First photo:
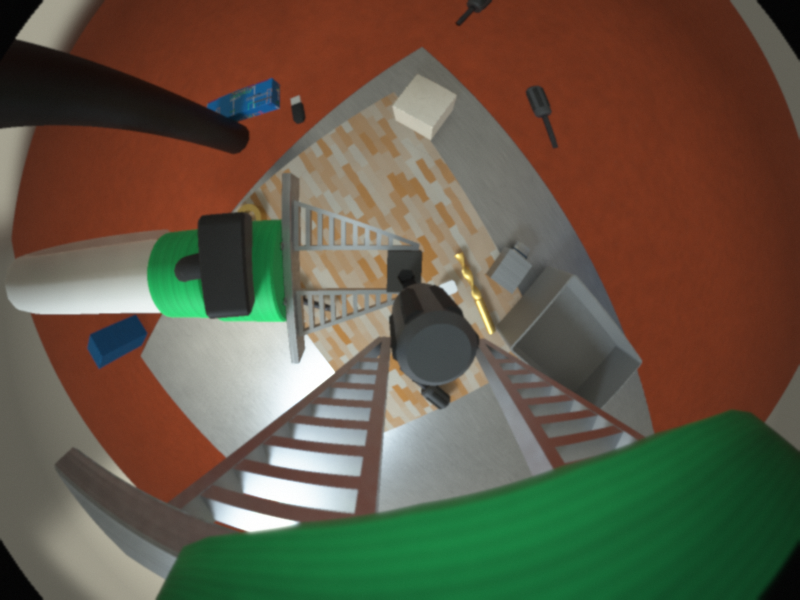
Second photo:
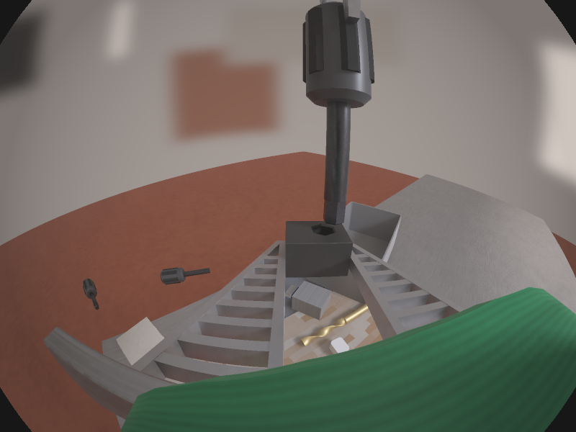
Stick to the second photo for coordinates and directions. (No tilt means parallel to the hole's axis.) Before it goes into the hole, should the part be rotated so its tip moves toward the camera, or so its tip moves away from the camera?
It should be rotated so its tip moves away from the camera.
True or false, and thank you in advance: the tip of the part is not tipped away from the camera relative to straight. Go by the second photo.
True
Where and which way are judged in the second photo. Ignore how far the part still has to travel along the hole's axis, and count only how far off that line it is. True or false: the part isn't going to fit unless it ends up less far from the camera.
True
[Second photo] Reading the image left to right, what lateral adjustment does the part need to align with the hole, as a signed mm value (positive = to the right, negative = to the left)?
-4.2 mm
